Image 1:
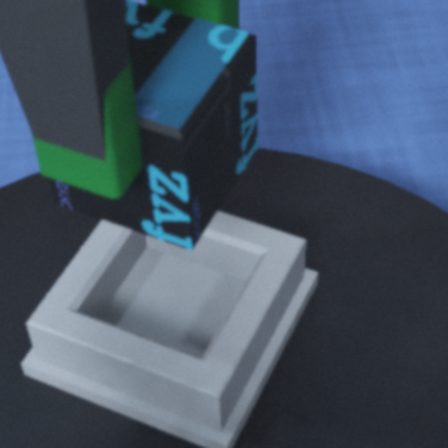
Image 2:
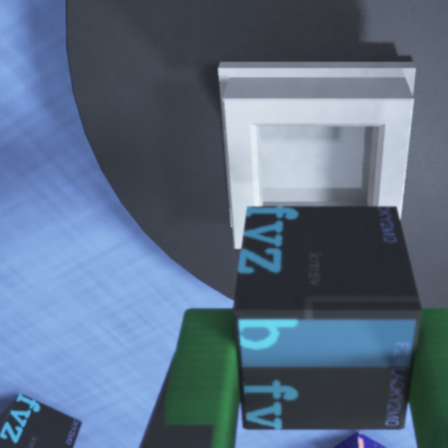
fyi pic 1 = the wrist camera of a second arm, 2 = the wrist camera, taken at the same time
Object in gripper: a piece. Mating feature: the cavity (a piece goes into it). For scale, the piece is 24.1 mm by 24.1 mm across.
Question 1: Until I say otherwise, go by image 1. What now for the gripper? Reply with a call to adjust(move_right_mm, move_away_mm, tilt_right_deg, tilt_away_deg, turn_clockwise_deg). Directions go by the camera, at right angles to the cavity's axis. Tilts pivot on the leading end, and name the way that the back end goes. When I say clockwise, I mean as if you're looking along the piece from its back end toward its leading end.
adjust(0.0, 0.0, 0, 0, 0)
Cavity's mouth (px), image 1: (170, 278)
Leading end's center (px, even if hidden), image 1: (159, 178)
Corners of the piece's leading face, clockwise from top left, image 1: (131, 116), (251, 153), (190, 249), (63, 205)
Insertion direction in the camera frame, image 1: [0.02, 0.67, 0.74]
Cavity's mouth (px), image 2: (316, 180)
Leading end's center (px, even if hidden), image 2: (320, 260)
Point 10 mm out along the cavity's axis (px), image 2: (318, 208)
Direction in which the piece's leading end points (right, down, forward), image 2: [0.00, -0.53, 0.85]
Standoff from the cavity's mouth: 26 mm
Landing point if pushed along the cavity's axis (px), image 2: (316, 180)
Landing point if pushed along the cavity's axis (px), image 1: (170, 278)
